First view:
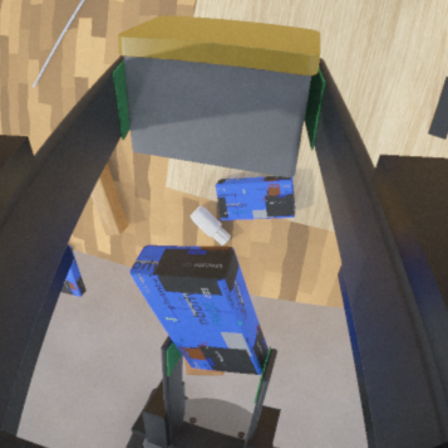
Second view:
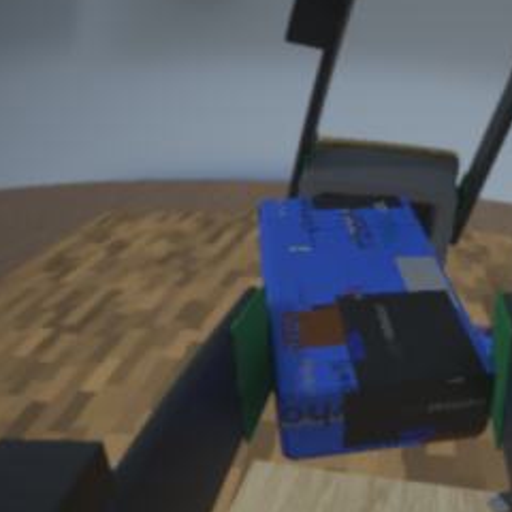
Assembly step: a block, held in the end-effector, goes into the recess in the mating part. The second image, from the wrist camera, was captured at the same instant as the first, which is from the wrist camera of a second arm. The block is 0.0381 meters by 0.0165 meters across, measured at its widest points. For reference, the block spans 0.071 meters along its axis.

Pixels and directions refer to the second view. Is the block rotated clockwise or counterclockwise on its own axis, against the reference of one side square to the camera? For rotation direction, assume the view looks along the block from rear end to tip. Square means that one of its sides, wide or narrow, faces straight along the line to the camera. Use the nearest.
Clockwise

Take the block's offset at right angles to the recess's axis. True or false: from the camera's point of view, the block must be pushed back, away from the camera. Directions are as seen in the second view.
True

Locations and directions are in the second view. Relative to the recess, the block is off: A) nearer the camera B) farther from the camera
A

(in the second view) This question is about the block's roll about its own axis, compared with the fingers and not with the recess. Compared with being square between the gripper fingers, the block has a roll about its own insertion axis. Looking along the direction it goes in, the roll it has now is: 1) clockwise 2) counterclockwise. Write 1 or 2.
1

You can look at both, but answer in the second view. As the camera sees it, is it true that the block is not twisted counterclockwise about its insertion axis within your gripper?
Yes

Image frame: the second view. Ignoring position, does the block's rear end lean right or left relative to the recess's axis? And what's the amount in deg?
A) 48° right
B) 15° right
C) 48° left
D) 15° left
B

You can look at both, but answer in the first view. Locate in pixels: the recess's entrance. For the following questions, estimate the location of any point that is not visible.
[220, 140]

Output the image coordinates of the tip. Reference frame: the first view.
[179, 260]

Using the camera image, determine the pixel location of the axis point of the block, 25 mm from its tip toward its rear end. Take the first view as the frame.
[200, 303]

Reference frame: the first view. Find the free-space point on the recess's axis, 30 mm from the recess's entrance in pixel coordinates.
[219, 210]

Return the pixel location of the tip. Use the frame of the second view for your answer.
[332, 223]

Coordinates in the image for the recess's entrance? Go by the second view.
[374, 225]

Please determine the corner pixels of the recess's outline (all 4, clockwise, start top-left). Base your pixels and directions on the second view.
[315, 195], [438, 207], [430, 255], [313, 243]

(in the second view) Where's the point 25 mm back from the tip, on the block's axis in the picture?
[347, 274]

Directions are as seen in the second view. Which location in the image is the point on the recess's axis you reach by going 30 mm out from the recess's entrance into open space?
[365, 273]

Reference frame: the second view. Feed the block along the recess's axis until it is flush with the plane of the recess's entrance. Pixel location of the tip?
[351, 166]

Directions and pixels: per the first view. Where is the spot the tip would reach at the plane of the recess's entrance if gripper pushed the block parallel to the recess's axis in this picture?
[171, 169]

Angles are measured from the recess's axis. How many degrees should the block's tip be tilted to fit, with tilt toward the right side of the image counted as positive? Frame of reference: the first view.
14°

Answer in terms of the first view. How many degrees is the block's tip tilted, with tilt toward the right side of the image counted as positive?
-14°
